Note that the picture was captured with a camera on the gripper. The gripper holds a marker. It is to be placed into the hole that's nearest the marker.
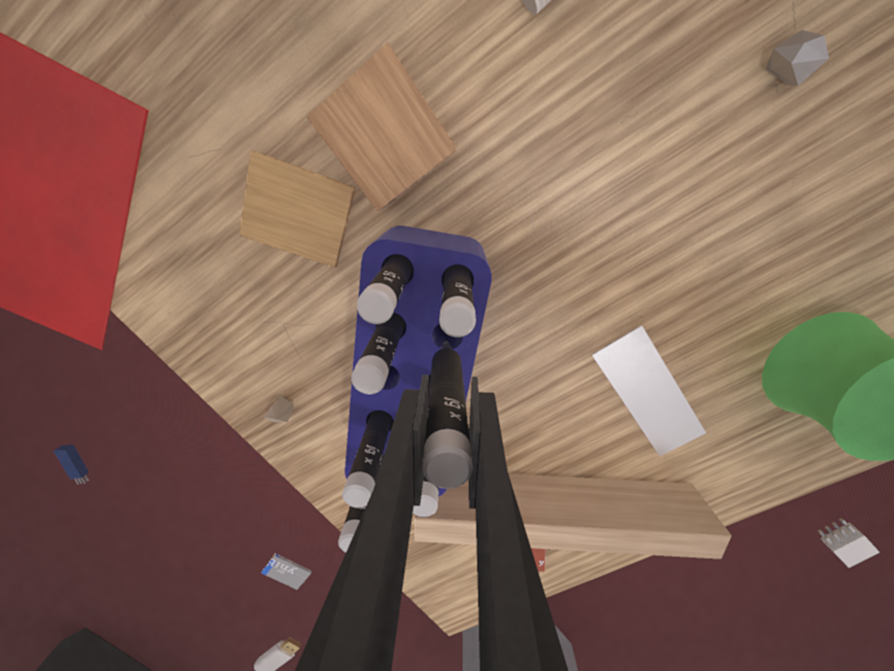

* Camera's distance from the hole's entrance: 17.9 cm

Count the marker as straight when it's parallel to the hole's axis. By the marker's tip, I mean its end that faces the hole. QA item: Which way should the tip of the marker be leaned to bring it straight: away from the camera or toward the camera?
The tip should be leaned 5° toward the camera.

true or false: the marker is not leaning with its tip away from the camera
false
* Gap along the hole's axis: 5.8 mm
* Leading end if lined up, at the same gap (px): (447, 340)
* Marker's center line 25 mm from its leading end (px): (446, 362)
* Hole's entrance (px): (447, 335)
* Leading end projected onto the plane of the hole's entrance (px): (446, 337)
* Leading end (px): (446, 342)
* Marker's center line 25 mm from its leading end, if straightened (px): (444, 368)
